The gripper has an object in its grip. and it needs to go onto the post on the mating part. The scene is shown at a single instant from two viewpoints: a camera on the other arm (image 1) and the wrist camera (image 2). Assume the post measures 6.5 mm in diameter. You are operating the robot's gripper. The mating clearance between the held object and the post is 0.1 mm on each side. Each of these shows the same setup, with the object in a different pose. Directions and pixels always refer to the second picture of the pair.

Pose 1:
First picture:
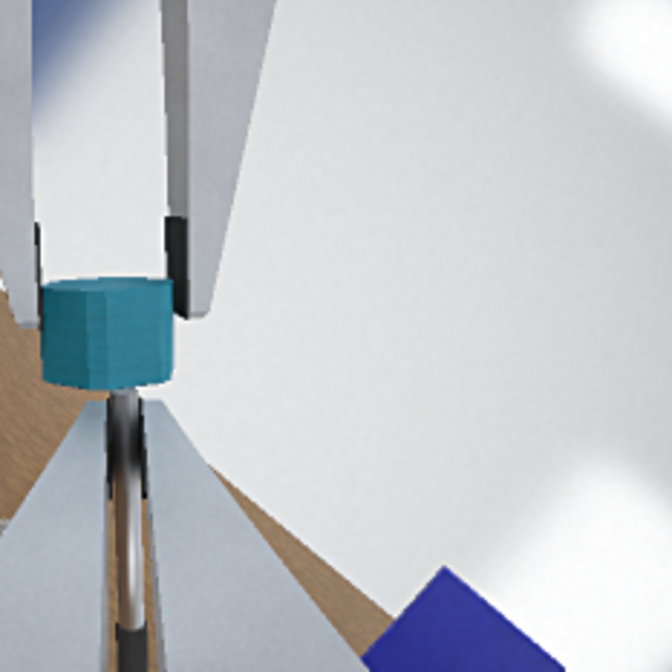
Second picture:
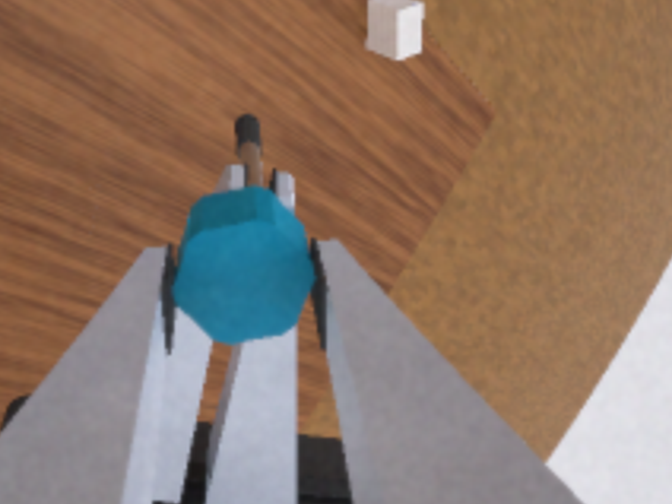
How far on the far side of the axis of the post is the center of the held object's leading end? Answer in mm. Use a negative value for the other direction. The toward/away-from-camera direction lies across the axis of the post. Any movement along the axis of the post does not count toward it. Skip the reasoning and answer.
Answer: 1

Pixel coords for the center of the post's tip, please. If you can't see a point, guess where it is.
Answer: [255, 231]

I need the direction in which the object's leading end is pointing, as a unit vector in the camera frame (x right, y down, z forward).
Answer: [-0.02, -0.39, 0.92]

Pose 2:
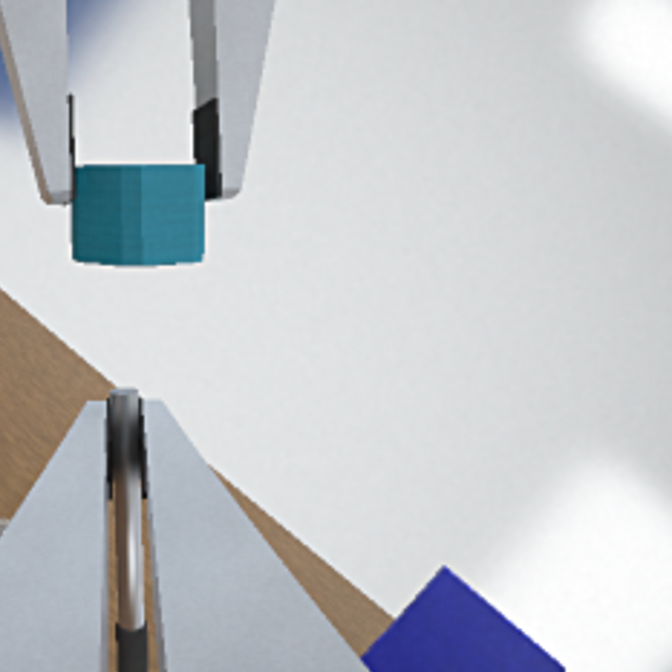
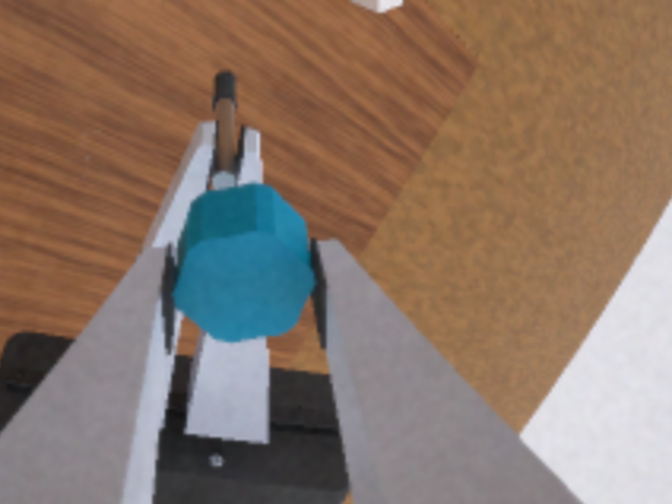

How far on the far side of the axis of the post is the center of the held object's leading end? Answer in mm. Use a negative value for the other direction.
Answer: 0

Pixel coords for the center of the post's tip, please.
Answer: [223, 182]

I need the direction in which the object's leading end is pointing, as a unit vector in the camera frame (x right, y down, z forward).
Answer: [-0.02, -0.52, 0.85]

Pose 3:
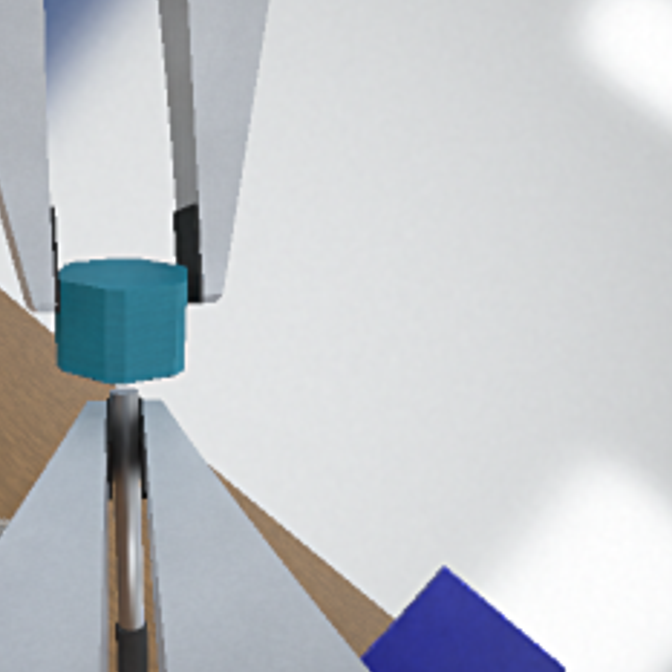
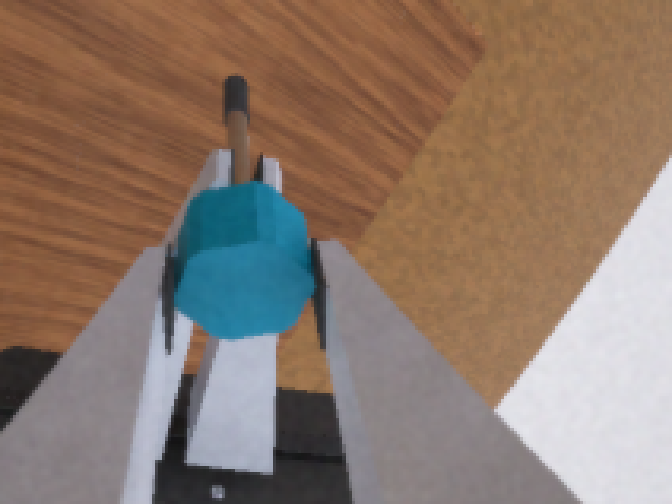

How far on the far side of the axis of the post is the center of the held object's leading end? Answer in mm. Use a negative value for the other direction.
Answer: -2

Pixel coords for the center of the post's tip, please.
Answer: [240, 222]

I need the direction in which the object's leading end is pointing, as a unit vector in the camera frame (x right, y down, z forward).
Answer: [-0.03, -0.63, 0.77]

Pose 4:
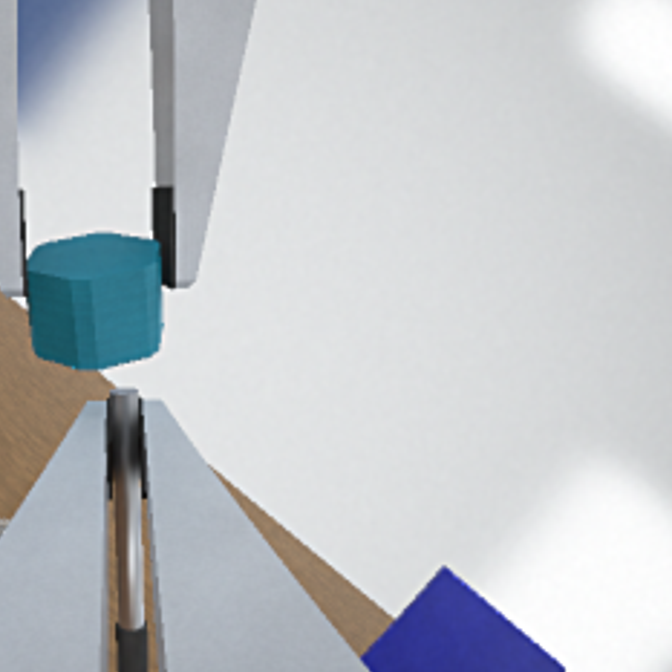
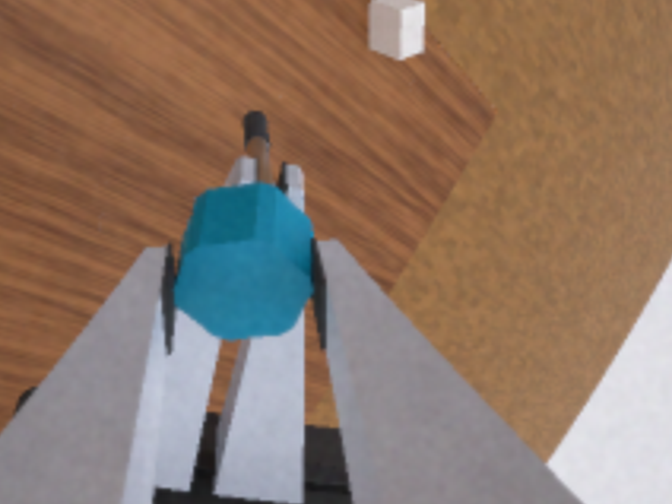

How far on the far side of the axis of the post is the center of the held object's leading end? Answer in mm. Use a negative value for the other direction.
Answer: -3

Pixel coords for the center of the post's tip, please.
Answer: [266, 221]

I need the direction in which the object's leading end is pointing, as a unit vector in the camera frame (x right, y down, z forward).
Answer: [0.06, -0.61, 0.79]

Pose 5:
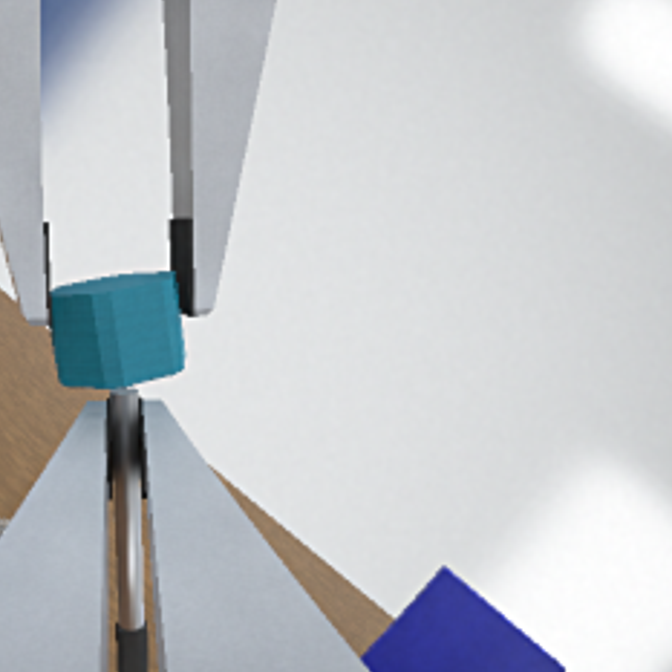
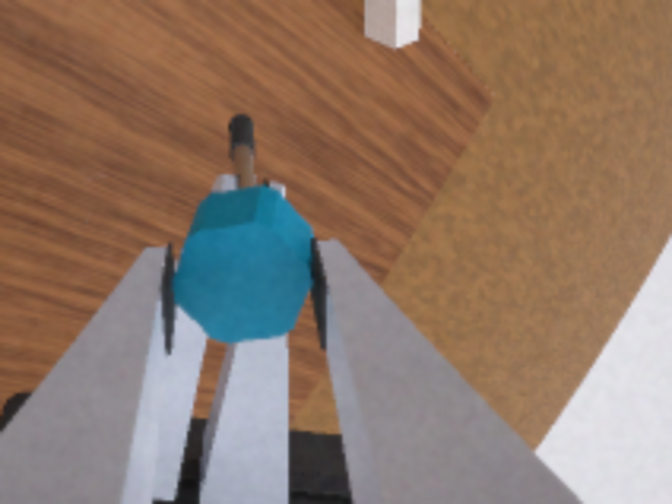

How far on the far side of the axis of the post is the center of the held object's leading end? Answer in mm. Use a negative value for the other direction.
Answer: -2

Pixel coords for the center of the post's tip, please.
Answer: [246, 243]

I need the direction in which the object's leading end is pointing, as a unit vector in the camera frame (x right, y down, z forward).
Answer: [0.09, -0.42, 0.90]
